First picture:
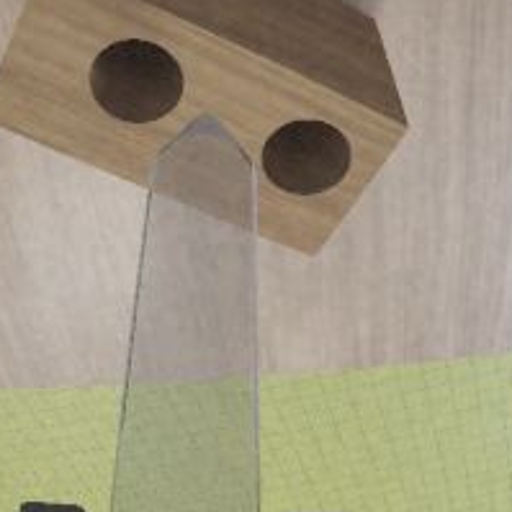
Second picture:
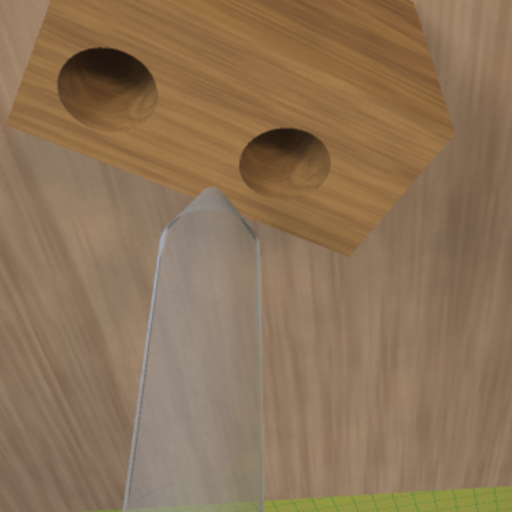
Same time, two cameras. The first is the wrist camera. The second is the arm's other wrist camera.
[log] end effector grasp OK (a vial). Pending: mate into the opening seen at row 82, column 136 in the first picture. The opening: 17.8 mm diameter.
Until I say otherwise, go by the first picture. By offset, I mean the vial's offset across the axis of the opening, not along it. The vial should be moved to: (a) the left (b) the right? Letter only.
a
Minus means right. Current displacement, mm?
-13.6 mm
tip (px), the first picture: [206, 121]
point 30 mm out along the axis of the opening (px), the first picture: [114, 174]
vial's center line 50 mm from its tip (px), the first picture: [193, 349]
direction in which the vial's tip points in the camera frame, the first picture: [0.00, -0.64, 0.77]
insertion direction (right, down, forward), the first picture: [0.00, -0.58, 0.82]
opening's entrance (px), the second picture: [284, 165]
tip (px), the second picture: [213, 196]
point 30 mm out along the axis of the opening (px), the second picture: [291, 278]
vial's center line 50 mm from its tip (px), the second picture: [199, 416]
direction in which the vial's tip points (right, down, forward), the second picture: [0.00, -0.64, 0.77]
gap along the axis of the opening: 11.2 mm
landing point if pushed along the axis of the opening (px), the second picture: [214, 158]
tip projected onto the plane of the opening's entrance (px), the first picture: [209, 90]
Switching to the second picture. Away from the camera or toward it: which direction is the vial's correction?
Away from the camera.
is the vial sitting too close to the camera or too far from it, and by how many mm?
too close to the camera, 1.9 mm
